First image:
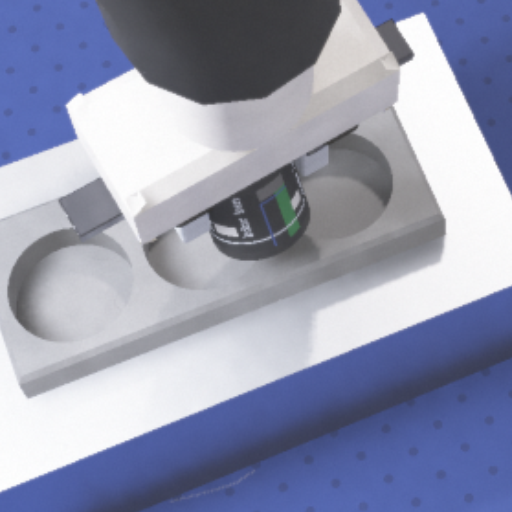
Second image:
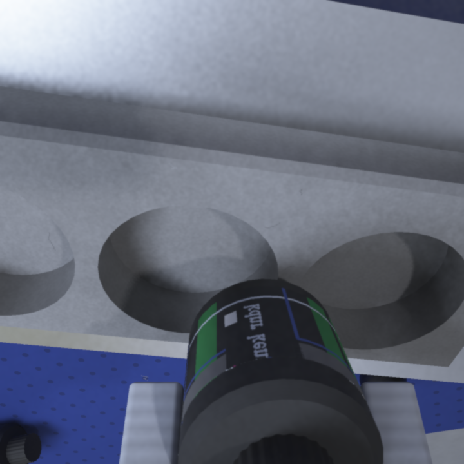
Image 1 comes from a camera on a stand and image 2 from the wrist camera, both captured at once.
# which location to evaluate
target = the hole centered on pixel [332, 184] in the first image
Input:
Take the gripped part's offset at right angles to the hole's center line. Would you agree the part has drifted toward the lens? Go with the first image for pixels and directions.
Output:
Yes
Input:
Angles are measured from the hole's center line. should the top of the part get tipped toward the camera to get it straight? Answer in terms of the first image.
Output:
yes
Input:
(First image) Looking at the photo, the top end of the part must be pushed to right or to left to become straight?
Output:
right
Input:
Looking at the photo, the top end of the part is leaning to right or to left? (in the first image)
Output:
left
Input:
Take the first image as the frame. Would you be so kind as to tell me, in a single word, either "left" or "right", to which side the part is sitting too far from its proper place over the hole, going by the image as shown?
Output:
left
